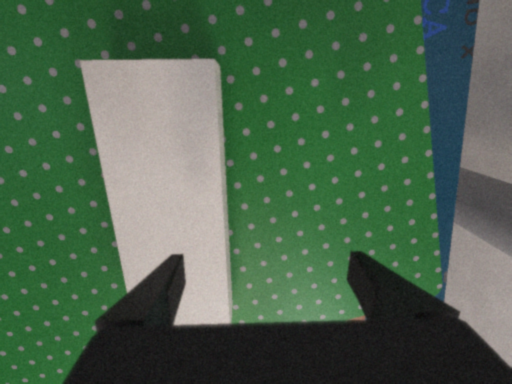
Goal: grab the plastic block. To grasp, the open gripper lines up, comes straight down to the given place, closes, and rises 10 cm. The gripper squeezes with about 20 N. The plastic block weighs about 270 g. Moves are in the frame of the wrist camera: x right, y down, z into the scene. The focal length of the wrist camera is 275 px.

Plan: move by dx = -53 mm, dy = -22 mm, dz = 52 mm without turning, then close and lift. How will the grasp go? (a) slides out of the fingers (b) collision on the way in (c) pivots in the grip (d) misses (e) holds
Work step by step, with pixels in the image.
Open fingertips: (119, 209) and (234, 208)
Their height above the table: 10 mm
Way in: clear.
The fingers overlap it by 22 mm from their tips.
Width at the pads: 58 mm
Once gripped, the pads press on it head-on.
Weight: about 270 g
Center of mass: (176, 214), 1 mm horizontally from the middle of where it's gripped
The pads can hold that.
Answer: e
